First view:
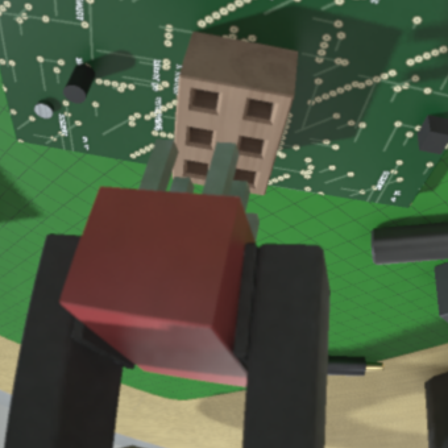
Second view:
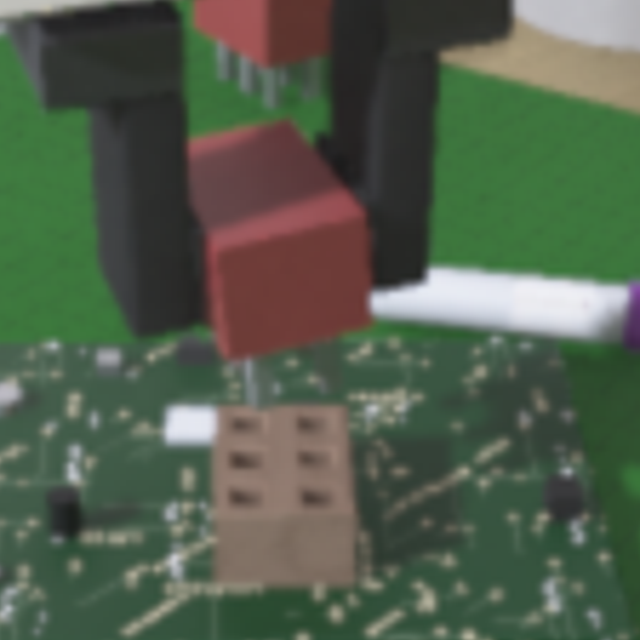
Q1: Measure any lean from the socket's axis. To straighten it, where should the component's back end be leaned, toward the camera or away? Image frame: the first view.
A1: It should be leaned toward the camera.

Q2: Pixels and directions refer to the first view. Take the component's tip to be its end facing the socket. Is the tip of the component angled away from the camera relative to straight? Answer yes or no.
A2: no

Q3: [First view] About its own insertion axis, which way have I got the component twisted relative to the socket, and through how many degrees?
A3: Counterclockwise, through 18 degrees.

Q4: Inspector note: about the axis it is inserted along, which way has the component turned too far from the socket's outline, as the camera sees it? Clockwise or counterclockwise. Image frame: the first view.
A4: counterclockwise

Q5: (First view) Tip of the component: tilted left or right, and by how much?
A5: Right by 5°

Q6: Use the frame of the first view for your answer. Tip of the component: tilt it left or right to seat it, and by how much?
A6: Left by 5°

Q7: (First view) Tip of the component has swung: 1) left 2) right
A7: 2

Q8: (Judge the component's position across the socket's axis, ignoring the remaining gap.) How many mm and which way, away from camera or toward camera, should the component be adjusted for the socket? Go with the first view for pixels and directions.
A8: 6 mm away from the camera.

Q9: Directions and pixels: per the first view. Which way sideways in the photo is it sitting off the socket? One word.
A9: left

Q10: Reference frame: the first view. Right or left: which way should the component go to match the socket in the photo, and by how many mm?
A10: Right, 1 mm

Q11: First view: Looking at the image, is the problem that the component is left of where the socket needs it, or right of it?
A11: It's left of it.
